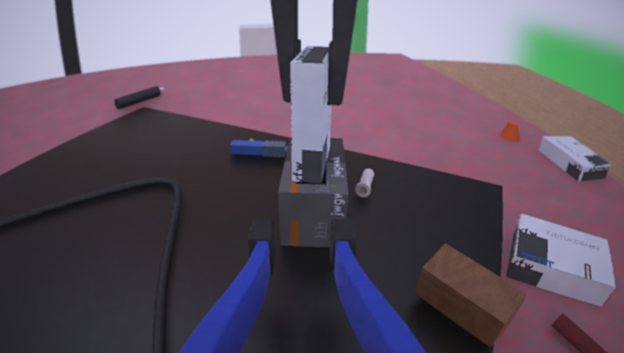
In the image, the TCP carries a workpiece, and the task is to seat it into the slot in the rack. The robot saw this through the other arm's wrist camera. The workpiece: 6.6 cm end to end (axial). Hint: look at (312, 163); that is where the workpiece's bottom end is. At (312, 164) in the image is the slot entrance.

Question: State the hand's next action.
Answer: Turn the workpiece 6° counterclockwise, as seen from its tail end. Then slide it straight in.

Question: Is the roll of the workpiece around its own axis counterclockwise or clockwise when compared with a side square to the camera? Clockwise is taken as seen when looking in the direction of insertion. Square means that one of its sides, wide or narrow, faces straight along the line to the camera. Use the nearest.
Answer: clockwise

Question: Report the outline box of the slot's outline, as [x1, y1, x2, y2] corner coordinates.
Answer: [295, 147, 326, 184]

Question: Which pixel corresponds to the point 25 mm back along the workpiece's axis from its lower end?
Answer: (313, 124)

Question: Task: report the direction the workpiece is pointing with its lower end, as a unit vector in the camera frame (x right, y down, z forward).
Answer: [0.00, 0.89, 0.46]

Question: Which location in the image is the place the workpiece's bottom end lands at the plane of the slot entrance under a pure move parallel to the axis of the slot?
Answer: (312, 164)

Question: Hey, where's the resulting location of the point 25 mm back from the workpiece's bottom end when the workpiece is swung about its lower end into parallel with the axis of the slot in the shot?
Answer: (313, 124)
